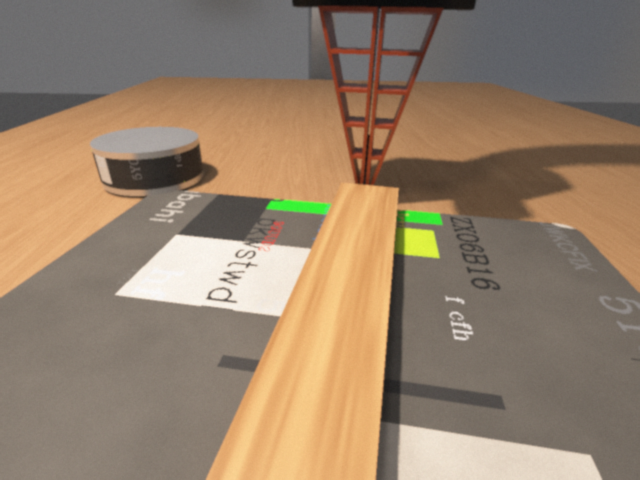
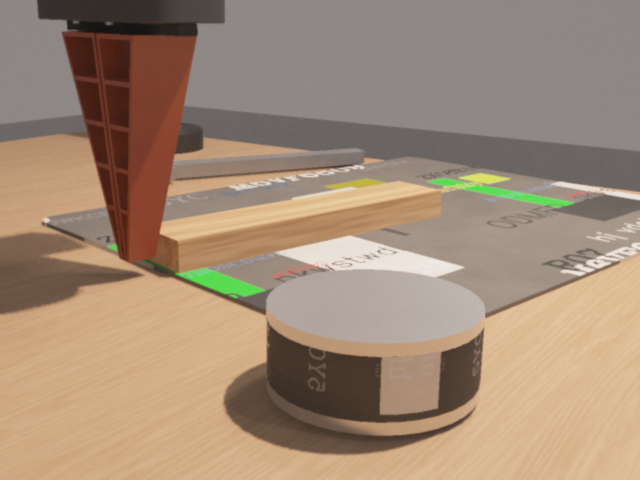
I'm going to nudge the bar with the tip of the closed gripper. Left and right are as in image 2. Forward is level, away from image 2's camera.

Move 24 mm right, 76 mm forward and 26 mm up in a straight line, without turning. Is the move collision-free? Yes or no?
No
